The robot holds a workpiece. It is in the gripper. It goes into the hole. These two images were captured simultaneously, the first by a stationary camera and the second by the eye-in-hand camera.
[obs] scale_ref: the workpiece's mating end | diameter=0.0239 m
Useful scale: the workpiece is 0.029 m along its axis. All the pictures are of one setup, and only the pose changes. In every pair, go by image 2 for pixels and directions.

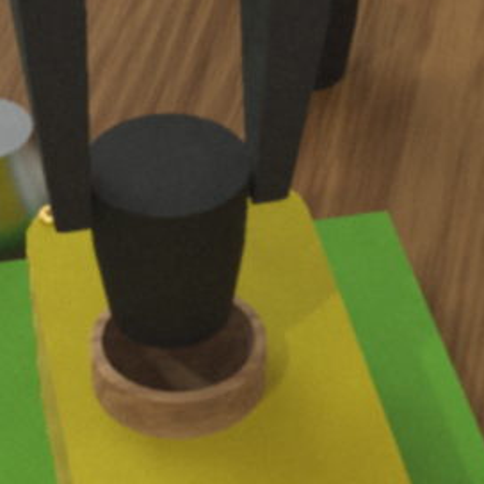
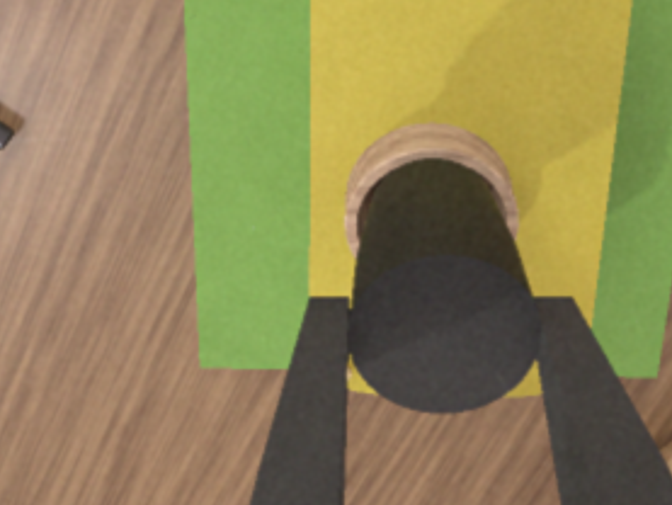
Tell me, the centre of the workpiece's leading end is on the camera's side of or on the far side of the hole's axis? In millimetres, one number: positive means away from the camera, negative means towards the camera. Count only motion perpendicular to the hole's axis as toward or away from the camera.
-4.5

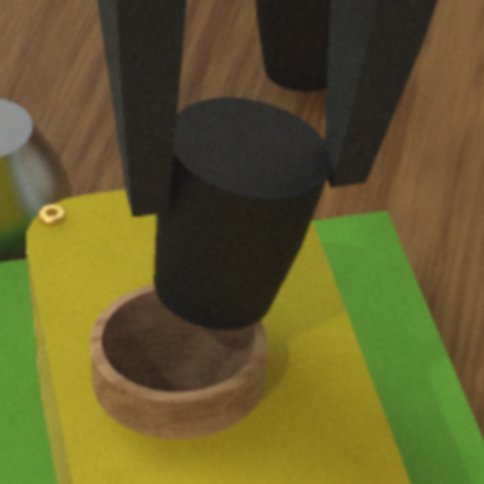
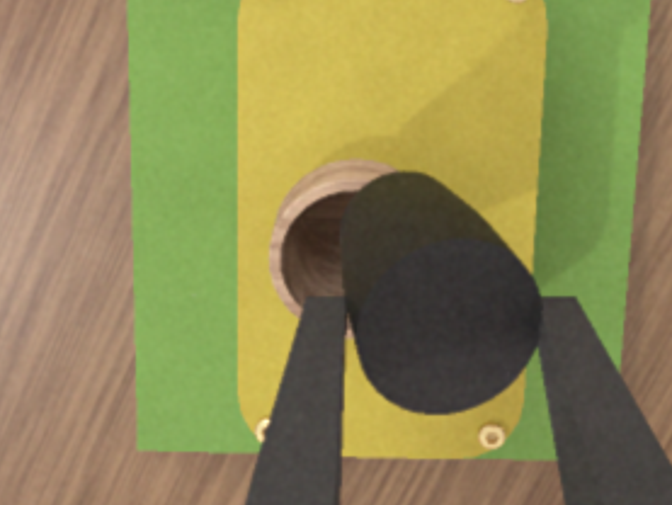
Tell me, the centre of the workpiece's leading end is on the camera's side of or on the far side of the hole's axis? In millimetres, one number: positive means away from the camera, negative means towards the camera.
-7.0

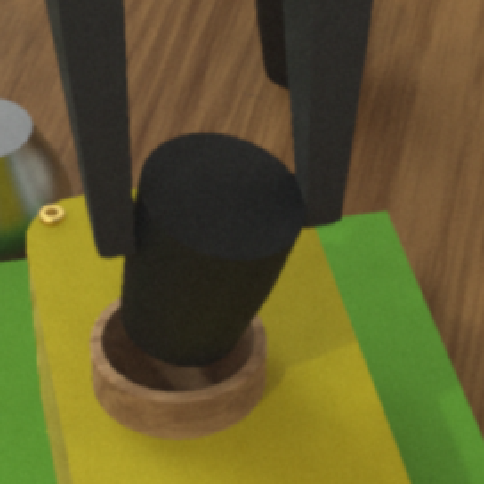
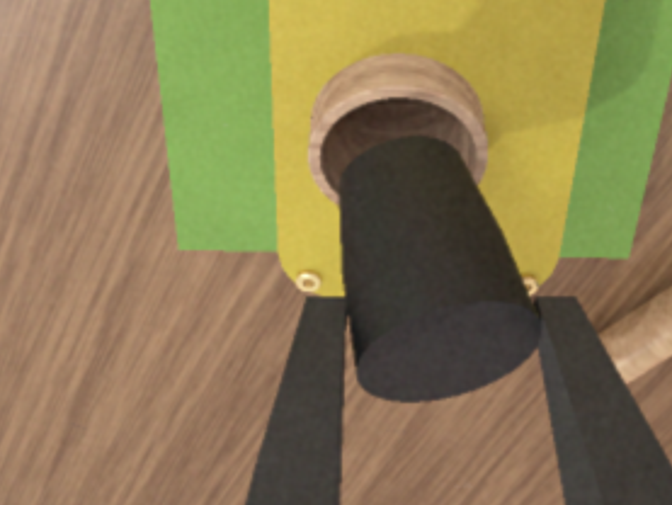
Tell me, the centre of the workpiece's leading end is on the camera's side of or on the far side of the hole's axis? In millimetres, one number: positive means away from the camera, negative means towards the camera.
0.0
